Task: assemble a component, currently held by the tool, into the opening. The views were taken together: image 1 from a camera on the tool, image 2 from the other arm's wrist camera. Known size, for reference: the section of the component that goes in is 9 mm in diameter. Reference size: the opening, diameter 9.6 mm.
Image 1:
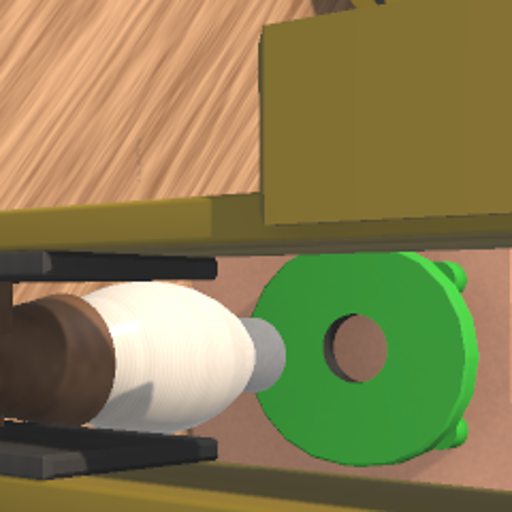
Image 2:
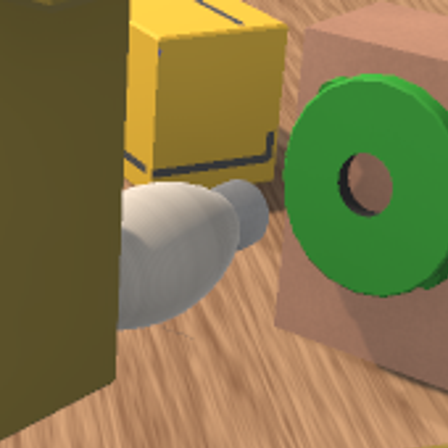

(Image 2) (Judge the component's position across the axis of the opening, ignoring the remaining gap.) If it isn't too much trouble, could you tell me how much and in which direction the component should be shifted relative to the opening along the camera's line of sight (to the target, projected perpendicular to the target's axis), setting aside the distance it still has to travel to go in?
2.8 mm away from the camera
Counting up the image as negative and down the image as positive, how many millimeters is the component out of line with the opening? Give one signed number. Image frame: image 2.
-3.8 mm
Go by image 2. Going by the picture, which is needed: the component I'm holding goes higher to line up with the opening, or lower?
lower
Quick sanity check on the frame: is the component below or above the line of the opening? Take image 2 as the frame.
Above
